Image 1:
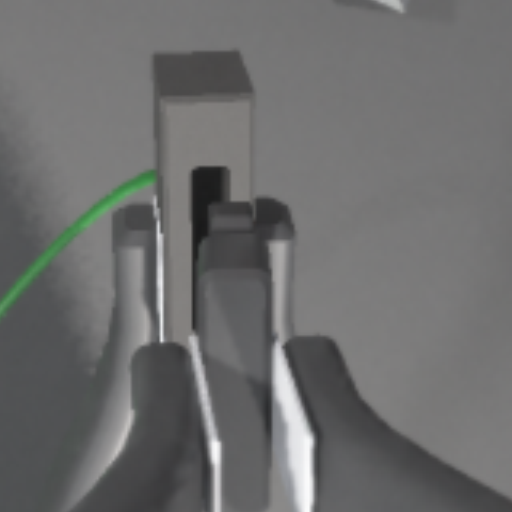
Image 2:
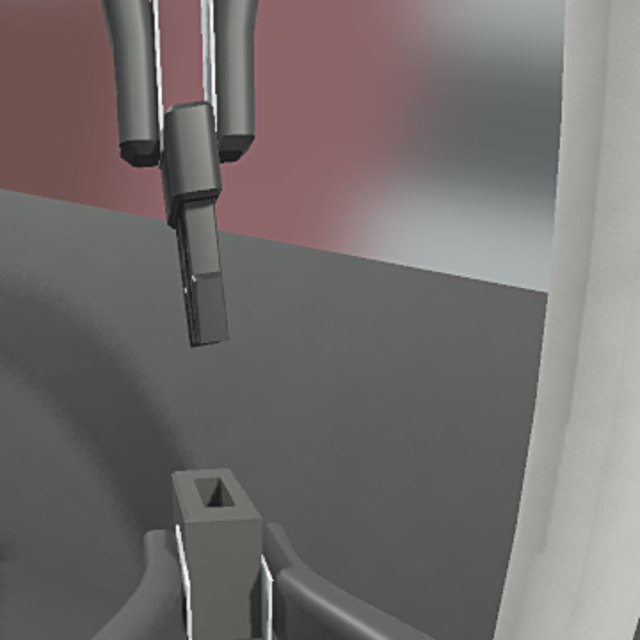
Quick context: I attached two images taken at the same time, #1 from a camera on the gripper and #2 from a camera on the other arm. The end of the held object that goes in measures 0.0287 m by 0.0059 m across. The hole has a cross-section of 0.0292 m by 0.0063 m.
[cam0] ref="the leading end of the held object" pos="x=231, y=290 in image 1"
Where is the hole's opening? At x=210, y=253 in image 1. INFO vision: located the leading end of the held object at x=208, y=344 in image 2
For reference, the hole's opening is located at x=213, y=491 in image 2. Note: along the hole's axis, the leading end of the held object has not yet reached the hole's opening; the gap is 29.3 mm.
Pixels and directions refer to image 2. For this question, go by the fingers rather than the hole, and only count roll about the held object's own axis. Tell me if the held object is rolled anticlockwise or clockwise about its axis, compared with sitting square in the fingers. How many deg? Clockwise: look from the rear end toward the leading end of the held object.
0 degrees
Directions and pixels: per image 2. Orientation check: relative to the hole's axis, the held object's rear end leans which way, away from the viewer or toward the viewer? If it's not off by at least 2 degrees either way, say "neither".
Away
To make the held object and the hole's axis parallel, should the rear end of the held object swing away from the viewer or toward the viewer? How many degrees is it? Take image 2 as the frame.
Toward, 4 degrees
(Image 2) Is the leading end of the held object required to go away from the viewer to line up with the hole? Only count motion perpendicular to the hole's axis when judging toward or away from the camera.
No
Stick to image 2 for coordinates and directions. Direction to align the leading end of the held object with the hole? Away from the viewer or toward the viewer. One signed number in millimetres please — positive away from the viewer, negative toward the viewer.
-6.4
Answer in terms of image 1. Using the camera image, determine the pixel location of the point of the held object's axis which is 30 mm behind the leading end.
x=234, y=371
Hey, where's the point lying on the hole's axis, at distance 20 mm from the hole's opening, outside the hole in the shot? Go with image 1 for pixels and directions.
x=222, y=304
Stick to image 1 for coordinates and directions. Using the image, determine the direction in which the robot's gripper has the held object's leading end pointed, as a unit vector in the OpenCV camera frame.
[0.03, -0.48, 0.88]
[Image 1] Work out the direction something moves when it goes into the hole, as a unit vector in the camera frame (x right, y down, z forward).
[-0.06, -0.54, 0.84]
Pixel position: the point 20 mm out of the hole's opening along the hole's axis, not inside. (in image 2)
x=210, y=394
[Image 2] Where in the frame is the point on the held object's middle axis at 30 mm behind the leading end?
x=189, y=181
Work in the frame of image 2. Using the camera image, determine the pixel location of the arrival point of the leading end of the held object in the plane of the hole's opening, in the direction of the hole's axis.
x=212, y=485
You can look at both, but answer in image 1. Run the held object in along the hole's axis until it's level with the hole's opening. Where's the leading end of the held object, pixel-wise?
x=213, y=215
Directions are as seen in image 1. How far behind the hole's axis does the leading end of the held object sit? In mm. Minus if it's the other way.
-6.2
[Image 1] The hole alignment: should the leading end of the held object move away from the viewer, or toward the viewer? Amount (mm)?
Away, 6.2 mm
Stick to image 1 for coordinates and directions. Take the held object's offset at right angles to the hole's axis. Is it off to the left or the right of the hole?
right
